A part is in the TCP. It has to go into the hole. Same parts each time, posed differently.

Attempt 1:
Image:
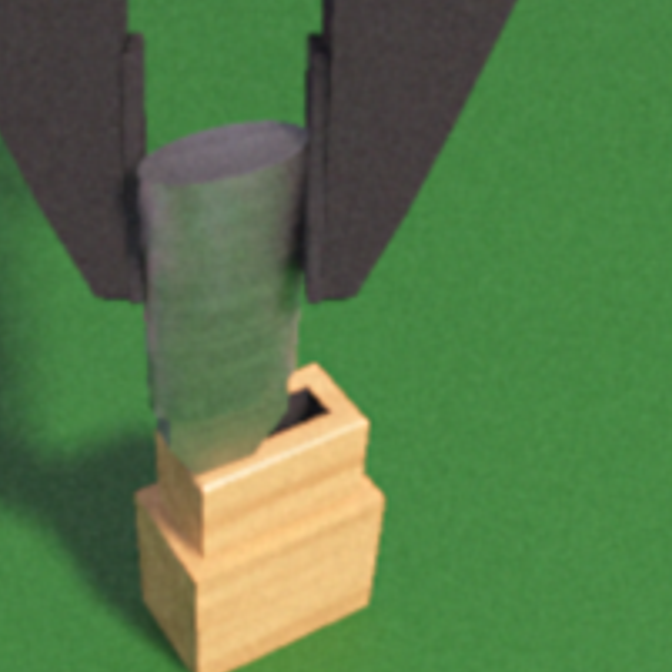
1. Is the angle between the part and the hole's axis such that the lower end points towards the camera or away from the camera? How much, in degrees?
Away, 0.5°

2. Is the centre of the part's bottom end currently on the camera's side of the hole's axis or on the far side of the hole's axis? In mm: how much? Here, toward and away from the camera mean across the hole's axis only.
Camera's side, 6.6 mm

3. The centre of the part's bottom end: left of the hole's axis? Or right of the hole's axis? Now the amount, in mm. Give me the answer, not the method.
Left, 4.0 mm

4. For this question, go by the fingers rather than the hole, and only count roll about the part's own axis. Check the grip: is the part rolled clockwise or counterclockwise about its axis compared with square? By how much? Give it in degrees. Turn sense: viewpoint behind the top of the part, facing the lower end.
Counterclockwise, 26.9°

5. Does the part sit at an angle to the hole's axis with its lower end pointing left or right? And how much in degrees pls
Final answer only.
Left, 0.3°
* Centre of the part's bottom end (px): [222, 461]
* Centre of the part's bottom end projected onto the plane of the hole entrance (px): [222, 468]
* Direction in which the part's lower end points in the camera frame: [-0.01, 0.64, 0.76]
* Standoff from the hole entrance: 1.1 mm

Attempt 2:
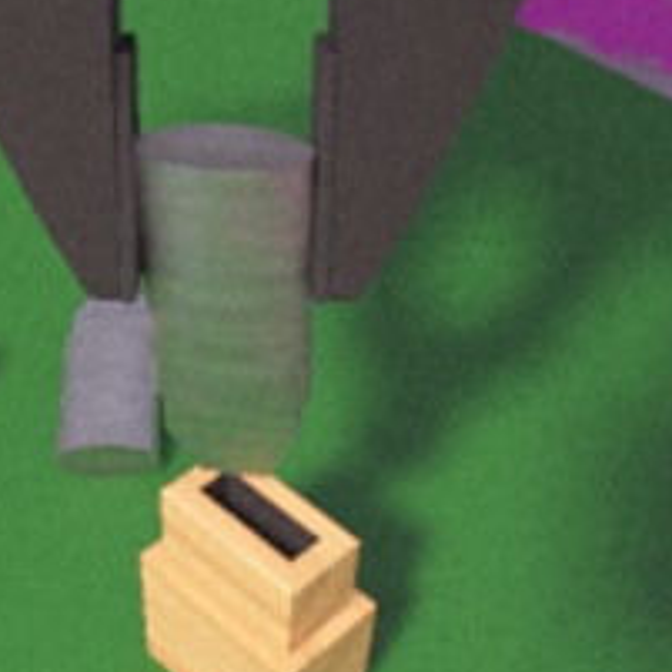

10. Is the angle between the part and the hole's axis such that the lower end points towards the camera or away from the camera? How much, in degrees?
Towards, 1.7°

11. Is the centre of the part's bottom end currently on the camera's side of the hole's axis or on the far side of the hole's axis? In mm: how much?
Camera's side, 2.8 mm

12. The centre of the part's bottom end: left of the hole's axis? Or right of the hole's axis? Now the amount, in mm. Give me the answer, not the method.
Left, 2.5 mm

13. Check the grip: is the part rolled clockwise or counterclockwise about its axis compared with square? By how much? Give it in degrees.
Clockwise, 10.8°

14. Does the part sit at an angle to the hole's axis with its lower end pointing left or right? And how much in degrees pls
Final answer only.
Right, 2.0°
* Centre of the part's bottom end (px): [235, 468]
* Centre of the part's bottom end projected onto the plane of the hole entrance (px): [234, 533]
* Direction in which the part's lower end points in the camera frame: [0.03, 0.68, 0.73]
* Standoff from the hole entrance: 10.2 mm

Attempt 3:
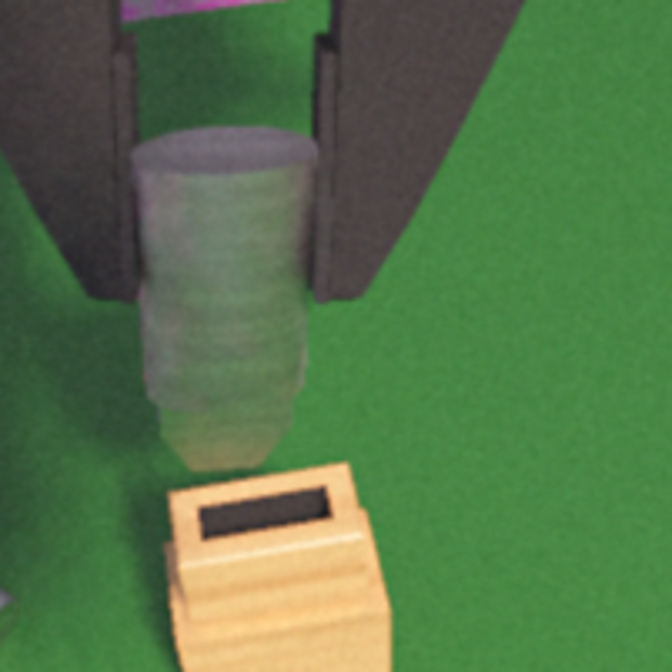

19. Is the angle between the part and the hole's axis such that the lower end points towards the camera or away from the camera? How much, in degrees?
Towards, 1.6°

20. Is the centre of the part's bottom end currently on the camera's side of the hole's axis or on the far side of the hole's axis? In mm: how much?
Camera's side, 1.0 mm

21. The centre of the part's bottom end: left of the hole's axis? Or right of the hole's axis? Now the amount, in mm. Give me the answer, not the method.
Left, 3.2 mm

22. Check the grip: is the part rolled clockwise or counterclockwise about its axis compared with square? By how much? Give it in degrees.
Counterclockwise, 6.0°

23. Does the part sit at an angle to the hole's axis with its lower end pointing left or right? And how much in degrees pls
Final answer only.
Left, 6.8°
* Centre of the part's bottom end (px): [225, 463]
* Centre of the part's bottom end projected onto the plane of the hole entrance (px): [236, 524]
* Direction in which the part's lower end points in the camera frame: [0.00, 0.66, 0.76]
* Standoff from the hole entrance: 10.1 mm

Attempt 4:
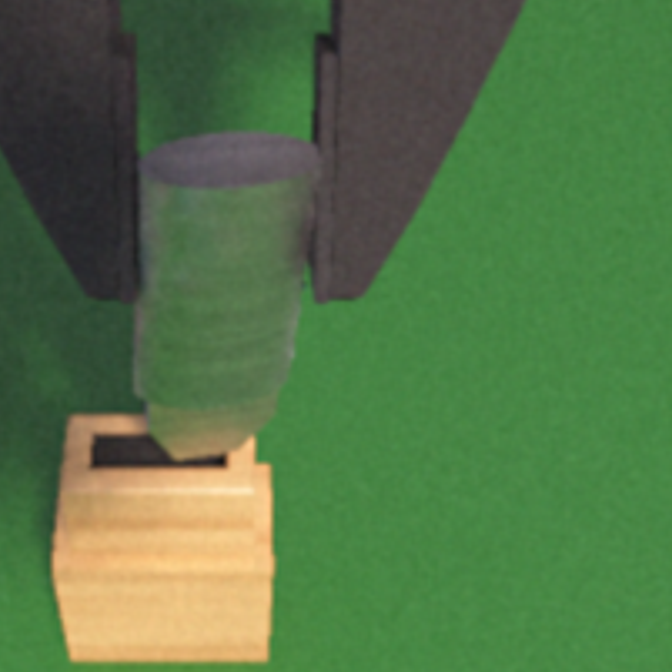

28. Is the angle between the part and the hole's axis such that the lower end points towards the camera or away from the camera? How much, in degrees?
Away, 0.3°

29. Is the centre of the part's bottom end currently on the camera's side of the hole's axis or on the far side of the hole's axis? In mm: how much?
Camera's side, 2.3 mm

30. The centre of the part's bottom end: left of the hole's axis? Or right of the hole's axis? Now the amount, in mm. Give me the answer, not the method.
Right, 4.8 mm

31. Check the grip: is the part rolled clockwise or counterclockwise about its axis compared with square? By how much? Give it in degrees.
Counterclockwise, 12.6°

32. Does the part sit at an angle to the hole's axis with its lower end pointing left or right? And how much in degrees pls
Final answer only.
Left, 3.8°
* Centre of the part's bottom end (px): [205, 449]
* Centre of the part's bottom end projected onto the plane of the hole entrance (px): [206, 466]
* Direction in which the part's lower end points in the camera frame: [-0.07, 0.59, 0.80]
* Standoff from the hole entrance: 2.8 mm

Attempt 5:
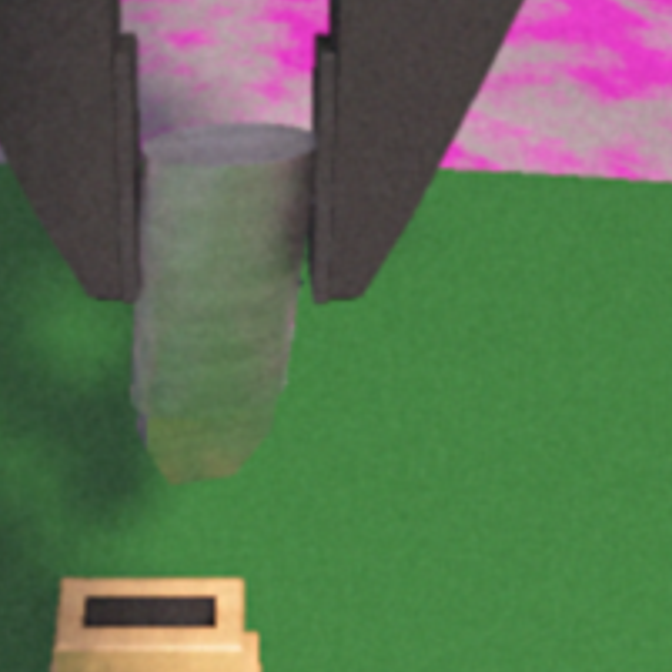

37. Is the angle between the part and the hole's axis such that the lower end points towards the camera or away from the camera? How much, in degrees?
Away, 2.7°

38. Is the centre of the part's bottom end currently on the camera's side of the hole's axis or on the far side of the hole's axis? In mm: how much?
Far side, 2.2 mm

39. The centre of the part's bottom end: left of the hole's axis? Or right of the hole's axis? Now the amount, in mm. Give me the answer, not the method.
Right, 5.8 mm

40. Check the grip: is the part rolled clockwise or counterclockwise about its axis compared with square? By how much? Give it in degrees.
Counterclockwise, 18.3°

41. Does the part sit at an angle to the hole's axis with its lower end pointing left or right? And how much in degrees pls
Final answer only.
Left, 4.6°
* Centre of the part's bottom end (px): [200, 474]
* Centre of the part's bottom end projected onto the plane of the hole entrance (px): [202, 594]
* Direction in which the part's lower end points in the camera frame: [-0.08, 0.71, 0.70]
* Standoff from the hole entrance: 17.2 mm

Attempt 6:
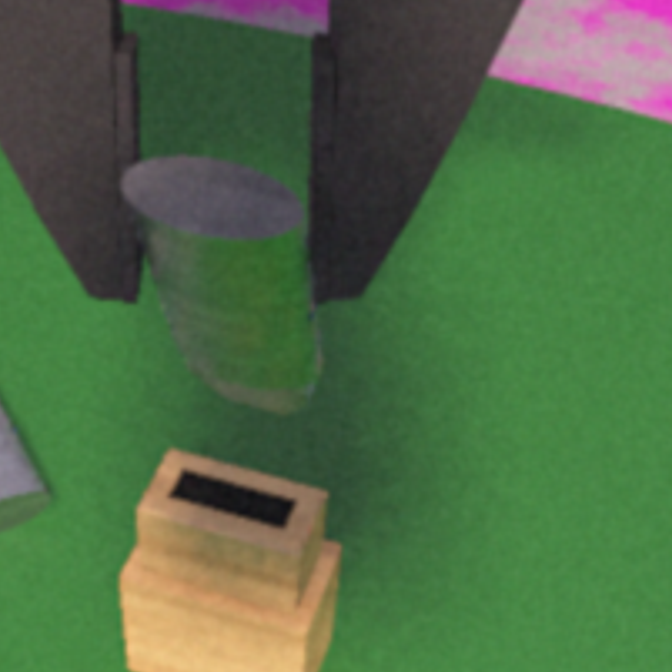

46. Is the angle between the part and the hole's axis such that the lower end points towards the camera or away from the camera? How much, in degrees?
Away, 20.3°

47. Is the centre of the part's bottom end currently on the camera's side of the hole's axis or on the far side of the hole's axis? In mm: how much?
Camera's side, 2.3 mm

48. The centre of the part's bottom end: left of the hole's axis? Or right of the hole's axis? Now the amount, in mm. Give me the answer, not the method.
Right, 2.7 mm

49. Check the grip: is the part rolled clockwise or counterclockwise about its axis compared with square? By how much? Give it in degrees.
Clockwise, 20.2°

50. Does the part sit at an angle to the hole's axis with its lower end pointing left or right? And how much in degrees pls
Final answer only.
Right, 6.7°
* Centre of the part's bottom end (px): [258, 400]
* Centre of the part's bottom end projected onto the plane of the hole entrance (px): [255, 514]
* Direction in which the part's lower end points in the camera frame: [0.12, 0.36, 0.93]
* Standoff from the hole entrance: 18.2 mm

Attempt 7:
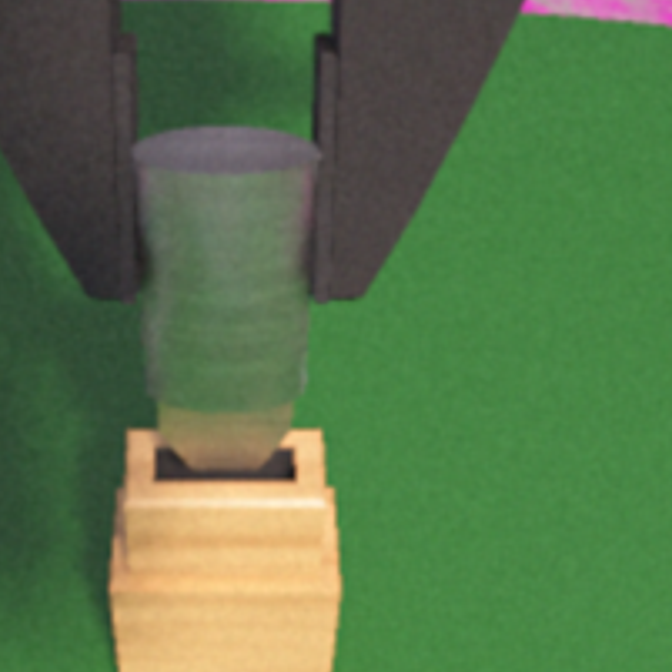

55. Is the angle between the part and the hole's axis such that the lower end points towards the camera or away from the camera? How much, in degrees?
0.0°

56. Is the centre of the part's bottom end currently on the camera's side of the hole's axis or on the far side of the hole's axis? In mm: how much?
0.0 mm

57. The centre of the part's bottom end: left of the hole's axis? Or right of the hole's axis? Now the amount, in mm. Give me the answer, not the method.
0.0 mm

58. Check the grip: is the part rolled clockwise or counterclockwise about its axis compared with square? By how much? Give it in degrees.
0.0°

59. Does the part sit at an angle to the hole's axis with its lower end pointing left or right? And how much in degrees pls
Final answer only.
0.0°
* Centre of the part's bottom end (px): [225, 463]
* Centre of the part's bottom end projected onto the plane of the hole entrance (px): [225, 464]
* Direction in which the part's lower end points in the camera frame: [0.00, 0.66, 0.76]
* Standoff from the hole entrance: 0.2 mm

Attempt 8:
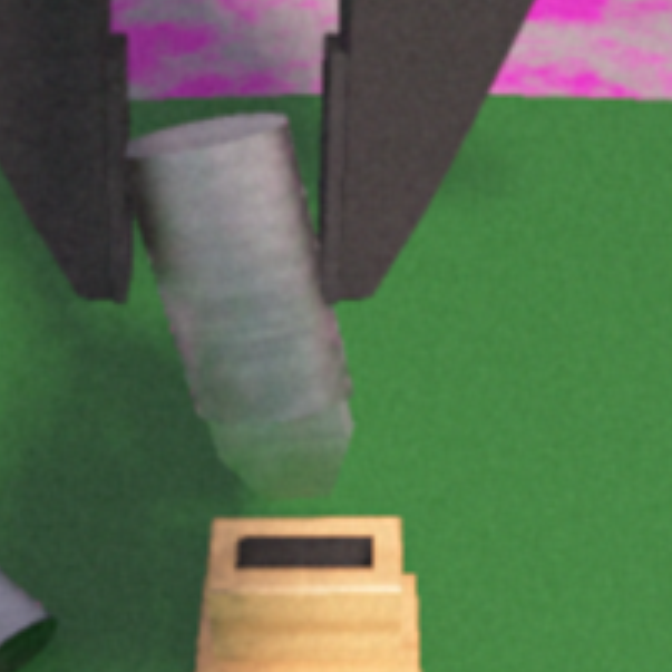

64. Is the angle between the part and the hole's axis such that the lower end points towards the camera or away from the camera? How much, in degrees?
Towards, 9.6°

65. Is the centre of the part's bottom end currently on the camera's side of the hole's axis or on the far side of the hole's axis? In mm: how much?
Camera's side, 1.6 mm

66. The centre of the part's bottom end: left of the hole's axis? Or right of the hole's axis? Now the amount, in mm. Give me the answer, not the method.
Left, 0.2 mm

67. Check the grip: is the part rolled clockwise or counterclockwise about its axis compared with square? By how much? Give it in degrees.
Clockwise, 12.3°

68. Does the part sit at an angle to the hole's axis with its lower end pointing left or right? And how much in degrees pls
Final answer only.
Right, 10.1°
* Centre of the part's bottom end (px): [299, 493]
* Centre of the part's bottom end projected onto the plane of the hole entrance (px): [303, 564]
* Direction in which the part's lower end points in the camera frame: [0.25, 0.79, 0.55]
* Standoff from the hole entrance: 10.1 mm
